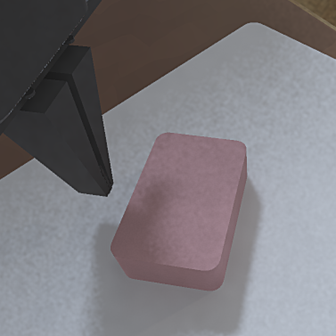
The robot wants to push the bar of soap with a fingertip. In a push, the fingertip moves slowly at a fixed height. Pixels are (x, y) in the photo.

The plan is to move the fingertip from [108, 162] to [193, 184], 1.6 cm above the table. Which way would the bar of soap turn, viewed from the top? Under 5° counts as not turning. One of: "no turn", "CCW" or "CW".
CW
